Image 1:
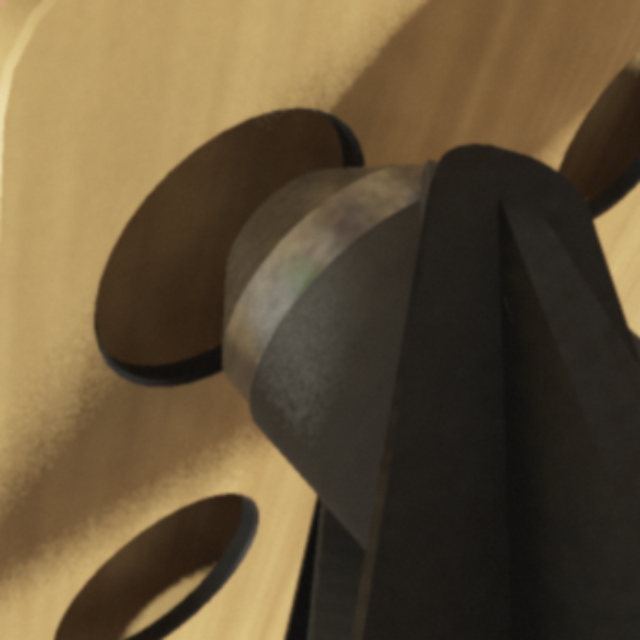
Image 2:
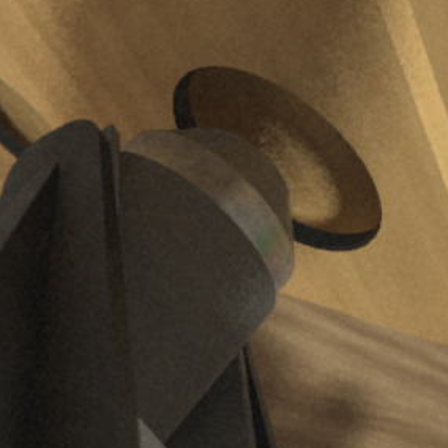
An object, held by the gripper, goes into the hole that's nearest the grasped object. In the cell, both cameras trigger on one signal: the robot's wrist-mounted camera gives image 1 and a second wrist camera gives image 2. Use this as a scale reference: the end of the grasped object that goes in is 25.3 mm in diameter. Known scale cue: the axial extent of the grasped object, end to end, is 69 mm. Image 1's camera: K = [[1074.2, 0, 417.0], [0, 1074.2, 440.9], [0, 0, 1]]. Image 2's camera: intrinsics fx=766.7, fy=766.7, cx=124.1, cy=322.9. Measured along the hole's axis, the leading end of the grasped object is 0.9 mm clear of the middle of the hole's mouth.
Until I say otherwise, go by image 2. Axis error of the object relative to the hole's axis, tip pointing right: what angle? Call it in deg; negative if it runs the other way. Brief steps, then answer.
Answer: Tip at [242, 175]
20 mm back along its center line: [135, 291]
If it were straight, that would be at [140, 296]
The difference has a component of 6.8 px left
At about 8.63 px/mm, that's 6.8 / 8.63 = 0.8 mm
Its tail end leans asin(0.8 / 20) = 2° that way, so its tip points right
So: 2
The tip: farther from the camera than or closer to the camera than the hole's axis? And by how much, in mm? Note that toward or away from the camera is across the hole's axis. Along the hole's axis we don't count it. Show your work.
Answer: Image 2: tip at [242, 175], hole at [270, 166]
Image 1: tip at [292, 237], hole at [239, 257]
Let g be the gap along the axis, d the offset away from image 2's camera, and s the offset to the right in image 2
s ≈ -2.0 mm
In image 2 it looks 2.9 mm out along the axis: 0.88 g + 0.47 d + 0.01 s = 2.9
In image 1 it looks -4.5 mm across the axis (down is positive): -1.0 d - 0.09 s = -4.5
Solving: g = 0.8 mm, d = 4.7 mm
So: 4.7 mm farther
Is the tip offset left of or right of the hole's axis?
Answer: Left
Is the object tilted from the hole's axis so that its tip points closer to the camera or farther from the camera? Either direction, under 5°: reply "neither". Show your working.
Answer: If it were straight, the object would be seen about 64° from end-on
It's seen about 62° from end-on
Its tail end leans 64 - 62 = 2° closer to the camera, so its tip points farther from the camera
So: neither
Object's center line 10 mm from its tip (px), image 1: [366, 310]
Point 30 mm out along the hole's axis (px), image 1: [484, 490]
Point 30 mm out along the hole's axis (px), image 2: [108, 362]
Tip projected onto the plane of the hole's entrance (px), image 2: [246, 170]
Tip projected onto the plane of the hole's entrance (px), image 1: [285, 231]
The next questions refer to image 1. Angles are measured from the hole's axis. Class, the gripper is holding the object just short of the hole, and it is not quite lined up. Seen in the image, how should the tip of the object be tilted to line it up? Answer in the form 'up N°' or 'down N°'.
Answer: down 2°
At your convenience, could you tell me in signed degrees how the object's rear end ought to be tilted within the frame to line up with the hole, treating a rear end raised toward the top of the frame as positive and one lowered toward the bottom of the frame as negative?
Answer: +2°
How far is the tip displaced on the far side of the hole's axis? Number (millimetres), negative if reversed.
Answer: 2.5
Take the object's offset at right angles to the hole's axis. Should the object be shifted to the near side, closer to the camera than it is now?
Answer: Yes
